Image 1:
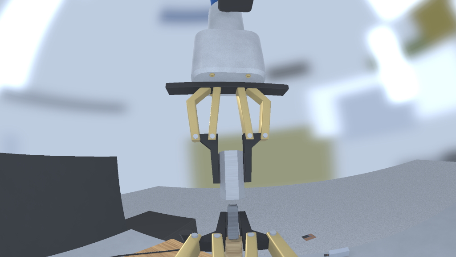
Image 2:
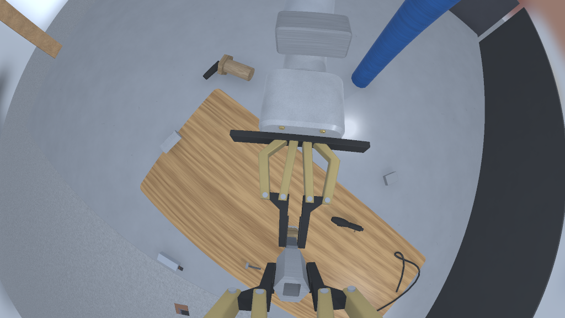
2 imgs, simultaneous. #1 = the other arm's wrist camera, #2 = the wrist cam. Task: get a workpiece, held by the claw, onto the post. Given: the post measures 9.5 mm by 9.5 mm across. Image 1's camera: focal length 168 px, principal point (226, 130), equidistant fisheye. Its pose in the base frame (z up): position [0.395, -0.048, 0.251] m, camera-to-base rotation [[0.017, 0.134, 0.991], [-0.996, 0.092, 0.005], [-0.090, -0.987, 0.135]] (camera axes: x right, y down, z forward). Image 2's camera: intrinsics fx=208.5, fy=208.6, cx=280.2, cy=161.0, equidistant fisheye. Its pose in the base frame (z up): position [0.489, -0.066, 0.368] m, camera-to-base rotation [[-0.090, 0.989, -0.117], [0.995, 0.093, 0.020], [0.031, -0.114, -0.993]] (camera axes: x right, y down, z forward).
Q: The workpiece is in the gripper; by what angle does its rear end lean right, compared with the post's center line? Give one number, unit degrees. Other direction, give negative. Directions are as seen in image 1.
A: -1
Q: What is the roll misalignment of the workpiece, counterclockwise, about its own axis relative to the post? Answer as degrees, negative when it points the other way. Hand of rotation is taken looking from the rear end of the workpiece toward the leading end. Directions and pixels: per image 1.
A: -1
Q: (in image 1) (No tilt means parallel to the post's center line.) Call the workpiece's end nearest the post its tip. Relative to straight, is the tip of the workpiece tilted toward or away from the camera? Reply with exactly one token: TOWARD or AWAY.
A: TOWARD
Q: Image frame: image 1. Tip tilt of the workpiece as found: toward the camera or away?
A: As found, the tip is tilted 6° toward the camera.
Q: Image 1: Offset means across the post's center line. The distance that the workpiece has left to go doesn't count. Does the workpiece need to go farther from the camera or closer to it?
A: Closer to the camera, by 4.7 mm.
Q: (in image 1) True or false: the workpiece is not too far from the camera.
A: False
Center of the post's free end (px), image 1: (232, 205)
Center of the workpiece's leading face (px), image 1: (232, 198)
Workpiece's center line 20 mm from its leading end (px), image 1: (231, 177)
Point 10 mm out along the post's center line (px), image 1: (232, 194)
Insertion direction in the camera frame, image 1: [0.03, 0.99, -0.14]
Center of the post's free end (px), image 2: (291, 251)
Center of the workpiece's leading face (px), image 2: (291, 259)
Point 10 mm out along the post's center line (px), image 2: (291, 255)
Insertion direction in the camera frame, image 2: [0.03, 0.12, 0.99]
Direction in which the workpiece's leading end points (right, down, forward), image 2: [0.04, 0.01, 1.00]
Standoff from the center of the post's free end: 5.4 mm
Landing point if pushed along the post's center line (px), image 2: (290, 257)
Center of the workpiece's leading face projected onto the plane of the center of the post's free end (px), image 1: (232, 203)
